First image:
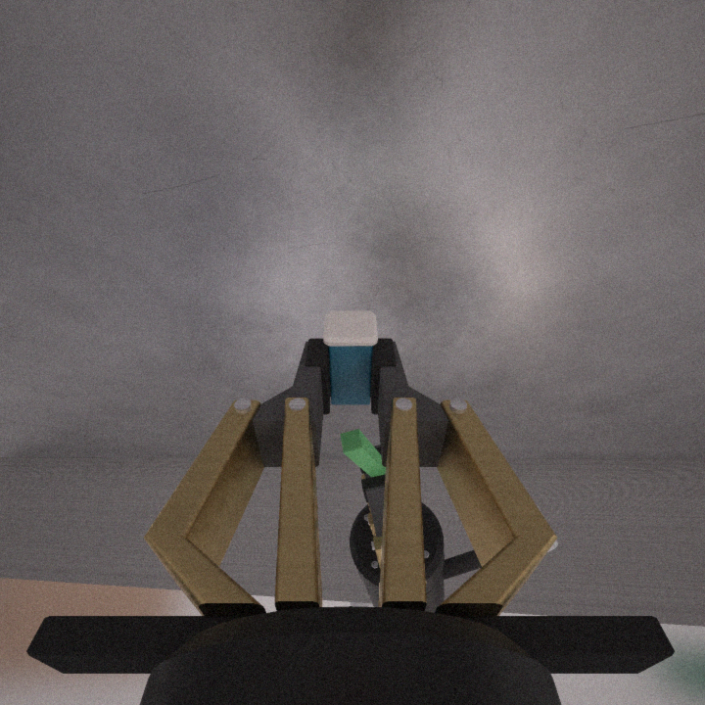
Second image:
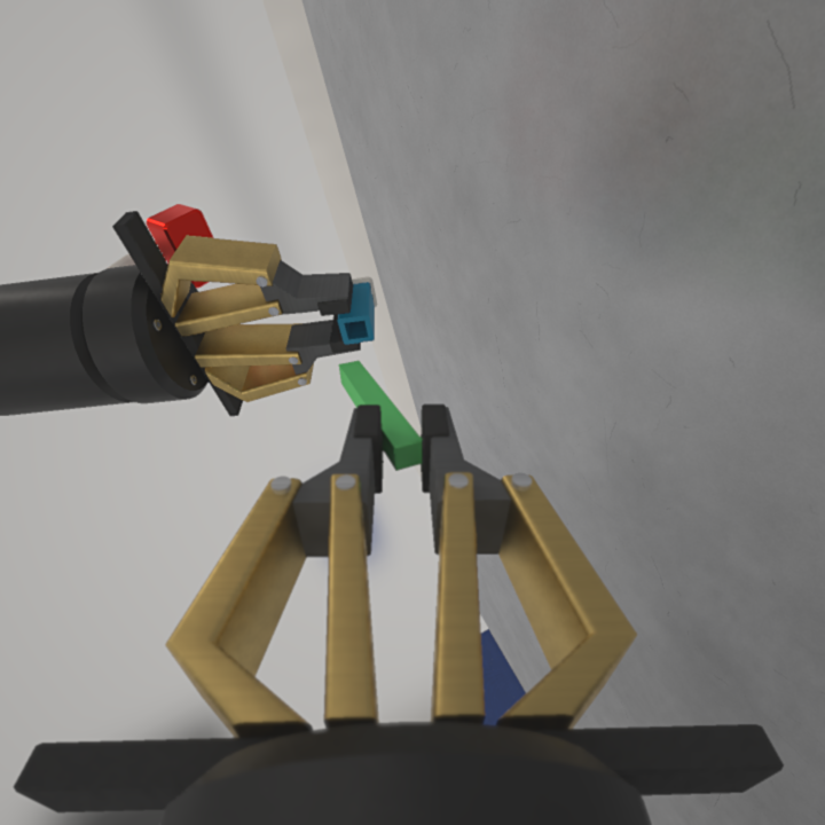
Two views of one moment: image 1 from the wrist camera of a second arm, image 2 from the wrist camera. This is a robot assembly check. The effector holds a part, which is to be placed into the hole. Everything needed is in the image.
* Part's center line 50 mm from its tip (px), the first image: (374, 464)
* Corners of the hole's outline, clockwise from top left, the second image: (343, 323), (364, 320), (368, 337), (348, 339)
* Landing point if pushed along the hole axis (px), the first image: (350, 394)
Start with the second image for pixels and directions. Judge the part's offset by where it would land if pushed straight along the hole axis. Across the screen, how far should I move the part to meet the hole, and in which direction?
2.0 mm to the right
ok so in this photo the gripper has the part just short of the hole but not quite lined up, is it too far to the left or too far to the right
too far to the left
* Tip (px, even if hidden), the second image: (349, 371)
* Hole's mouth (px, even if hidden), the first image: (350, 391)
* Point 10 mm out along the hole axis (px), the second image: (355, 343)
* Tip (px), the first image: (350, 440)
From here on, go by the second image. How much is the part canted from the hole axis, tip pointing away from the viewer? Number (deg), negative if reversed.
21
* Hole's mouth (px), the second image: (356, 330)
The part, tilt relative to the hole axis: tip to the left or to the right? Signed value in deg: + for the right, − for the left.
-16
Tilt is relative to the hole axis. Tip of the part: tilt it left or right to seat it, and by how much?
Right by 16°
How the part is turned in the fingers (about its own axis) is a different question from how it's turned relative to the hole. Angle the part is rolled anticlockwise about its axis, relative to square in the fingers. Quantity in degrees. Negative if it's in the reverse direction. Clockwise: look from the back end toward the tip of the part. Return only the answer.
3
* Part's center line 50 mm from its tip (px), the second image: (387, 425)
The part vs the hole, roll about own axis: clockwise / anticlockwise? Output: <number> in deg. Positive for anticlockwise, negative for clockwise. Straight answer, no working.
-7
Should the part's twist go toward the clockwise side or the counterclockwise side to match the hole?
counterclockwise
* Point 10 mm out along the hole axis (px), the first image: (350, 408)
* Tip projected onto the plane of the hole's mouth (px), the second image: (352, 330)
